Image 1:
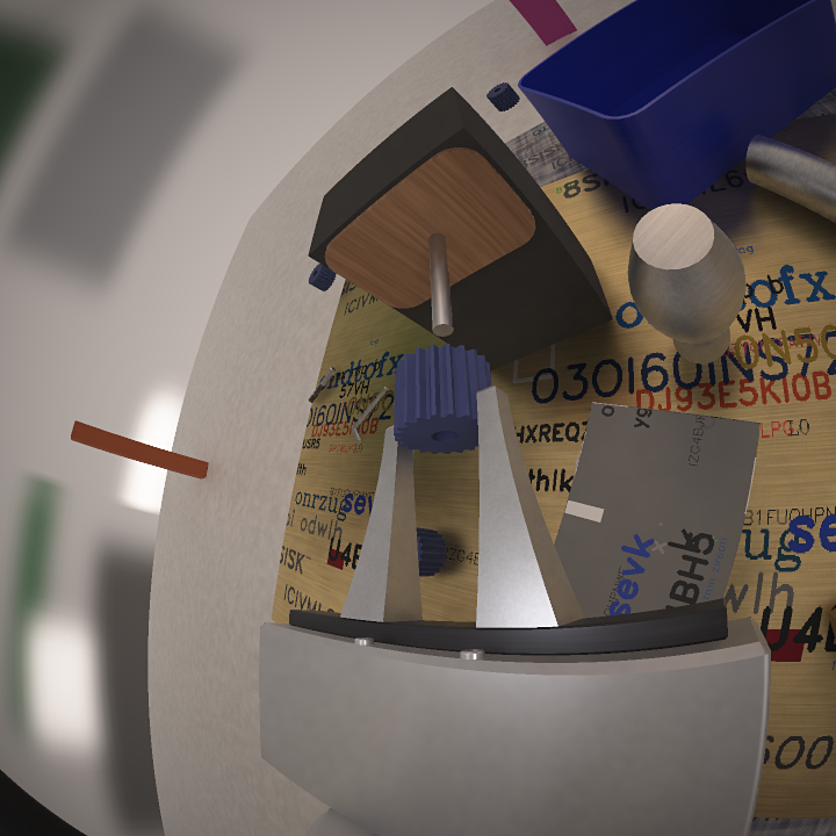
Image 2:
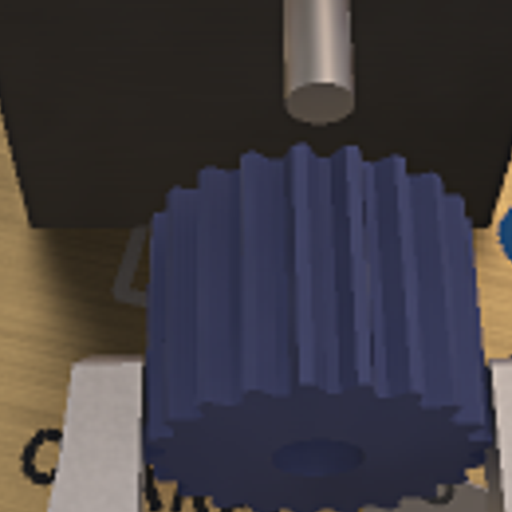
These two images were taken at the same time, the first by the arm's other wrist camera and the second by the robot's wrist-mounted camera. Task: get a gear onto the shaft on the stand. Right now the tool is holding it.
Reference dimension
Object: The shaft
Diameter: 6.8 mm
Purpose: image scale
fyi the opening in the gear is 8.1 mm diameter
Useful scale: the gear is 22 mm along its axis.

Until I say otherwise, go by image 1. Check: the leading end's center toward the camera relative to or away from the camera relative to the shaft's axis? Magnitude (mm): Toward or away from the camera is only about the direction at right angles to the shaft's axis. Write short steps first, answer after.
Image 1: leading end at [442, 371], shaft at [443, 330]
Image 2: leading end at [310, 237], shaft at [320, 103]
Let g be the gap along the axis, d the offset away from image 1's camera, and s the offset to the right in image 1
s ≈ -0.8 mm
In image 1 it looks 12.8 mm out along the axis: 0.8 g + 0.6 d = 12.8
In image 2 it looks -1.4 mm across the axis (right is positive): -0.68 d + 0.74 s = -1.4
Solving: g = 15.1 mm, d = 1.2 mm
So: 1.2 mm away
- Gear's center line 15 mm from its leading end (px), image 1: [444, 414]
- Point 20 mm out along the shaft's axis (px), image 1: [446, 382]
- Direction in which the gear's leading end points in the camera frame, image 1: [-0.01, -0.90, 0.43]
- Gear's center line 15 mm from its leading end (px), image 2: [315, 384]
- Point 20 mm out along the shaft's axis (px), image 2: [327, 280]
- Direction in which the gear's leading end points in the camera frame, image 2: [0.00, -0.91, 0.43]
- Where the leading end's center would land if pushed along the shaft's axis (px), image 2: [306, 105]
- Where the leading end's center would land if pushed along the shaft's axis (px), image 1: [440, 332]
